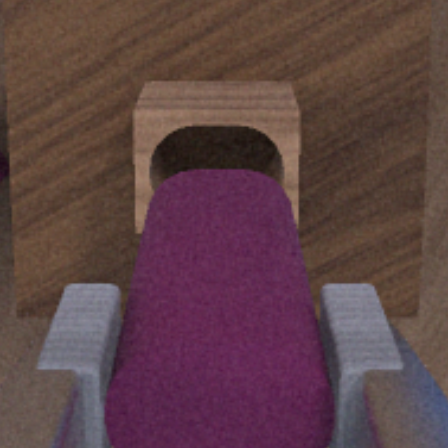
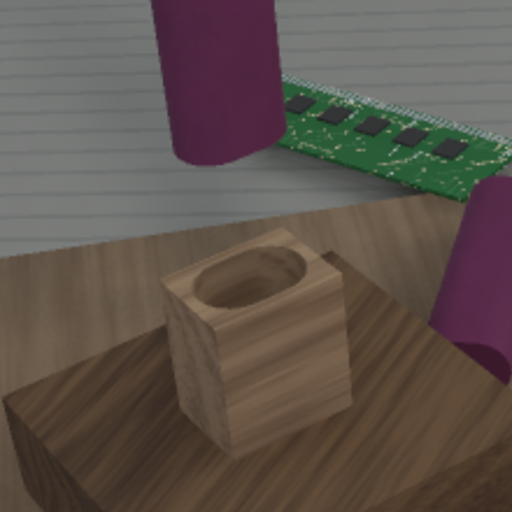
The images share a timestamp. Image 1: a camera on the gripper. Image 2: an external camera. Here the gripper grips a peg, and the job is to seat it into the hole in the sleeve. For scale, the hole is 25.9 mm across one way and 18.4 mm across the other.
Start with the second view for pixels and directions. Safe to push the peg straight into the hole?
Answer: Yes. It's lined up and straight, so push it straight in.
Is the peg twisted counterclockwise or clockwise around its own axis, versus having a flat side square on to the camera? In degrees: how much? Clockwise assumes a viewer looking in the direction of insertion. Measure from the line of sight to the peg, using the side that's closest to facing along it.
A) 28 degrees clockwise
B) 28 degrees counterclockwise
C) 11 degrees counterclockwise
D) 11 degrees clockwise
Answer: B
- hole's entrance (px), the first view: (216, 172)
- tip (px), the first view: (219, 218)
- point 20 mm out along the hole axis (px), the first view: (216, 199)
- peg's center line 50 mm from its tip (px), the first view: (219, 327)
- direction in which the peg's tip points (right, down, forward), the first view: [0.00, -0.27, 0.96]
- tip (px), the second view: (230, 137)
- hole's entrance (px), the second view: (249, 276)
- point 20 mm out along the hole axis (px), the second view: (239, 195)
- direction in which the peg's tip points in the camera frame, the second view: [0.10, 0.72, 0.69]
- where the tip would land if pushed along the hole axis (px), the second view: (247, 278)
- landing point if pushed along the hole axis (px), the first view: (220, 171)
